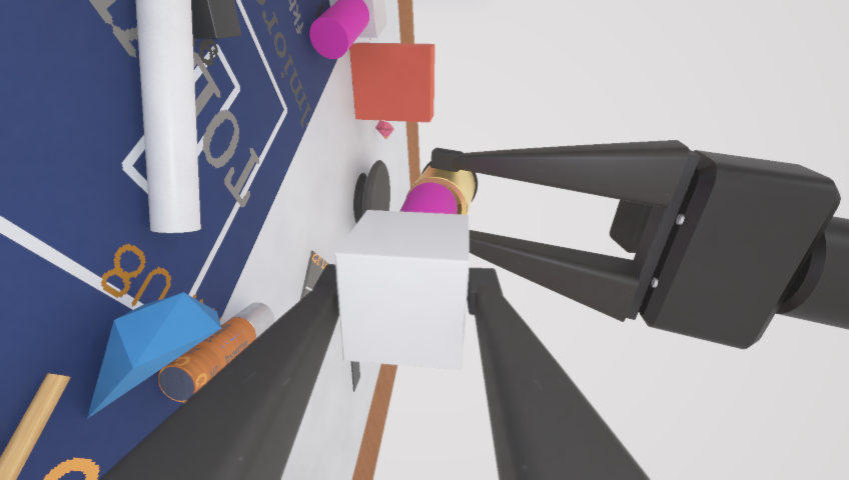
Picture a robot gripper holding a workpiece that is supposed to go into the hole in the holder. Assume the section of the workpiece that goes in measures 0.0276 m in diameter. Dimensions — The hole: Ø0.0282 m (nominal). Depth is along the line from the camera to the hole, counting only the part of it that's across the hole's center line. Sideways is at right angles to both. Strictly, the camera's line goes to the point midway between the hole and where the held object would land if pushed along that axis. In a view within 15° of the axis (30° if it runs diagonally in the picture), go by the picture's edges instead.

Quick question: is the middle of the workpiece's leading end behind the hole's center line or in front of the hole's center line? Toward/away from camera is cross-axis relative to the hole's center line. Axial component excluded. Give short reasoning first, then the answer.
Tip at (430, 208), hole at (435, 208)
Gap along the axis ≈ 6.0 mm
Pushed straight in, it lands at (432, 204)
Its miss has a component of 1.9 px toward the viewer
Scale that way ≈ 1.73 px/mm
Offset = 1.9 / 1.73 = 1.1 mm
Final answer: in front
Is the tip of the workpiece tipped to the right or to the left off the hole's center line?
left
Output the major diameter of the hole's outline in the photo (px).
53 px
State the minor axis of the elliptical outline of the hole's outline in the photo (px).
48 px
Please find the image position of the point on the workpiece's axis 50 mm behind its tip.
(420, 247)
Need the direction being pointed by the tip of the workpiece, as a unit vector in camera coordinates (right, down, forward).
[0.10, -0.37, 0.92]
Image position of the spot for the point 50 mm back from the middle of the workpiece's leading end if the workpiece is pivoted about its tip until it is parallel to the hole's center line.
(406, 250)
